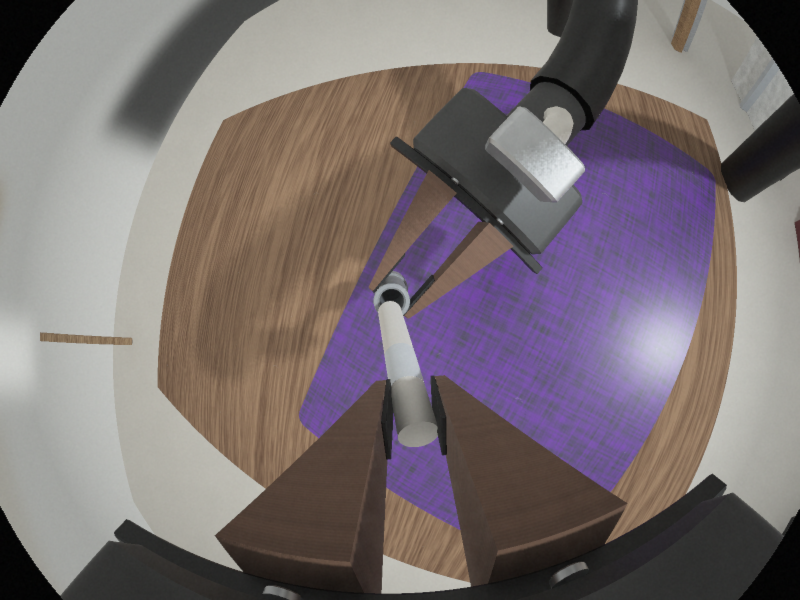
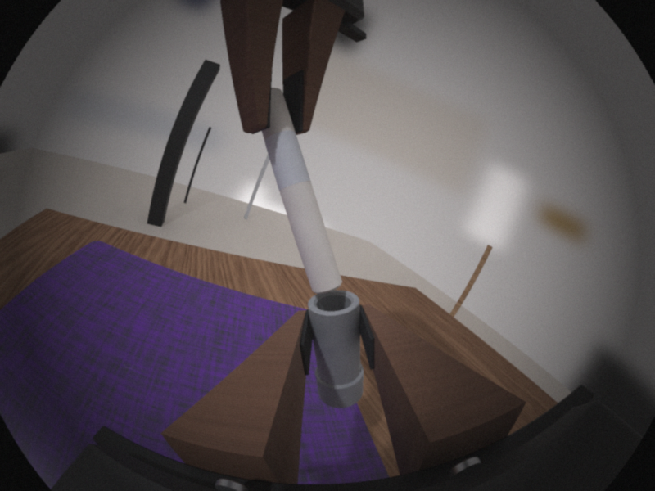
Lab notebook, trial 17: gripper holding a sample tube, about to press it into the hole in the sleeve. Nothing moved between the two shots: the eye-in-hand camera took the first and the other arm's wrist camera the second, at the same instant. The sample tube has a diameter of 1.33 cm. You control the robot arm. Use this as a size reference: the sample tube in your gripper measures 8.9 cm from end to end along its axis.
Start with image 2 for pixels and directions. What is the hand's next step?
Swing the sample tube's tail end 12° right and 6° closer to the camera, pivoting on its tip. Shift the sample tube 1.9 mm right and 4.5 mm closer to the camera. Then slide it straight in.
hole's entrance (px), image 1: [391, 301]
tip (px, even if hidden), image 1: [389, 310]
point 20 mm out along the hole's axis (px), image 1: [391, 309]
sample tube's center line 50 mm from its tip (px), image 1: [401, 363]
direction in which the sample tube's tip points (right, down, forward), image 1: [-0.14, -0.43, 0.89]
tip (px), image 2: [327, 287]
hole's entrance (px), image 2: [333, 300]
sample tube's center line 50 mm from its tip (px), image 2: [291, 173]
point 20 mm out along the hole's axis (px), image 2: [329, 255]
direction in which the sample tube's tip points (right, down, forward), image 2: [0.30, 0.94, 0.17]
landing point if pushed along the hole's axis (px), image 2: [328, 296]
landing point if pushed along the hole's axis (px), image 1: [389, 309]
